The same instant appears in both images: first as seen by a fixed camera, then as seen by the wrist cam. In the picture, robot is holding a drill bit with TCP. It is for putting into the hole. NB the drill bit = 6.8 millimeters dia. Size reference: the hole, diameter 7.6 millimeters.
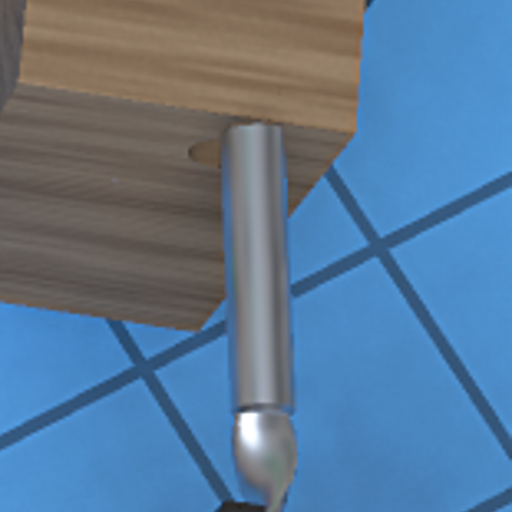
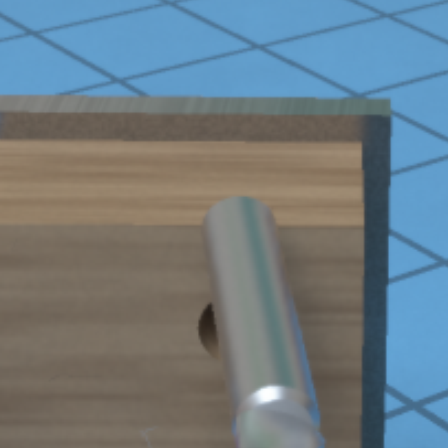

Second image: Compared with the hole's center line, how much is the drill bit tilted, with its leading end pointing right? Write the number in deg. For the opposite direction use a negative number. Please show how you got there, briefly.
Leading end at (238, 226)
30 mm back along its center line: (274, 413)
If it were straight, that would be at (223, 390)
The difference has a component of 53.5 px right
At about 12.96 px/mm, that's 53.5 / 12.96 = 4.1 mm
Its rear end leans asin(4.1 / 30) = 8° that way, so its leading end points left
=> -8
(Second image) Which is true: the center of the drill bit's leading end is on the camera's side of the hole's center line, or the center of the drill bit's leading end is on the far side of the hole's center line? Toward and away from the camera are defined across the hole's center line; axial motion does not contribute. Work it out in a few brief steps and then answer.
The second image: leading end at (238, 226), hole at (238, 329)
The first image: leading end at (251, 128), hole at (222, 154)
Let g be the gap along the axis, d the offset away from the second image's camera, and s the offset to the right in the second image
s ≈ -0.9 mm
In the second image it looks -9.2 mm out along the axis: 0.47 g + 0.88 d = -9.2
In the first image it looks -3.0 mm out along the axis: 0.92 g + 0.38 d + 0.13 s = -3.0
Solving: g = 1.5 mm, d = -11.3 mm
=> camera's side
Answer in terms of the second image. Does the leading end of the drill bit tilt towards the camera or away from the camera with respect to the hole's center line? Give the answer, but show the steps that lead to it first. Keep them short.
Leading end at (238, 226)
30 mm back along its center line: (274, 413)
If it were straight, that would be at (223, 390)
The difference has a component of 20.8 px away from the camera
At about 11.23 px/mm, that's 20.8 / 11.23 = 1.9 mm
Its rear end leans asin(1.9 / 30) = 4° that way, so its leading end points towards the camera
=> towards
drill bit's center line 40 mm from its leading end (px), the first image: (266, 490)
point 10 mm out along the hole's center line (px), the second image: (234, 381)
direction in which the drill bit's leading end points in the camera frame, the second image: [-0.15, -0.54, 0.82]
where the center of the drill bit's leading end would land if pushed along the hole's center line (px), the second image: (238, 219)
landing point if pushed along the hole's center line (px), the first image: (252, 116)
